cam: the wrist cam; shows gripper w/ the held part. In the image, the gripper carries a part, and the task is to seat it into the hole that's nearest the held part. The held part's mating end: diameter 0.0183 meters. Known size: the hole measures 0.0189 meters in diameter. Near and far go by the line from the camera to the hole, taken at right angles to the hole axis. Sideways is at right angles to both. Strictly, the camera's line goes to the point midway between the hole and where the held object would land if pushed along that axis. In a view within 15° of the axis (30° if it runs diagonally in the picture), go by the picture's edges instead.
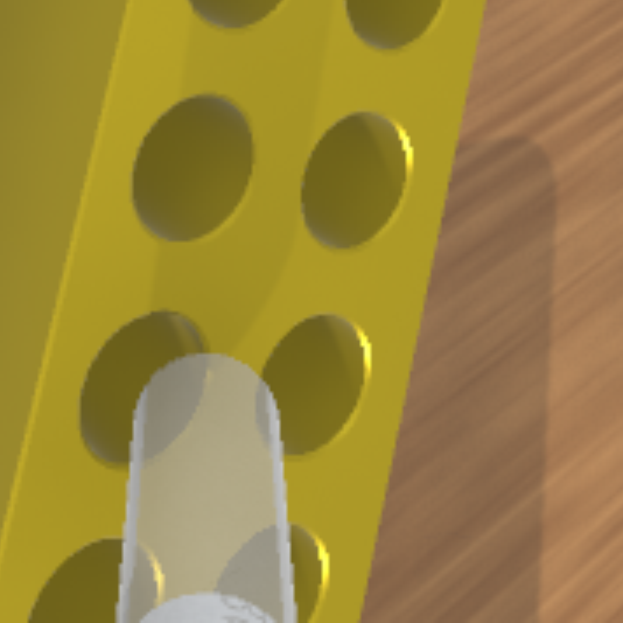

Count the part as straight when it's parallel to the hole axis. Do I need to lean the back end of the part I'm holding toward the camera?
No.
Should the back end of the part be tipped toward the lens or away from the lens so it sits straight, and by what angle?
Away from the lens, 24°
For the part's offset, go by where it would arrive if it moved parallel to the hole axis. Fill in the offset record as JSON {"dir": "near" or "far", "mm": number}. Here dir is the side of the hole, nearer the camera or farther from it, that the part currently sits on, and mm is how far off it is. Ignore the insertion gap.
{"dir": "far", "mm": 4.7}
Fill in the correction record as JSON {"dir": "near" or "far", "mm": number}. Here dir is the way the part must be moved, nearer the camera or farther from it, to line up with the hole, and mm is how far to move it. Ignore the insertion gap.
{"dir": "near", "mm": 4.7}
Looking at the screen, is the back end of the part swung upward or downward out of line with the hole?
downward
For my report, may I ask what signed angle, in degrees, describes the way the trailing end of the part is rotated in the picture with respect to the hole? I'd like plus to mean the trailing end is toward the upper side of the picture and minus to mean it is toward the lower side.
-23°
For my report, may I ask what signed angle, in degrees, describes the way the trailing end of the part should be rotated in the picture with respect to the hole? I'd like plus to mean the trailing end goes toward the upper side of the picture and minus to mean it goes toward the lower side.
+23°
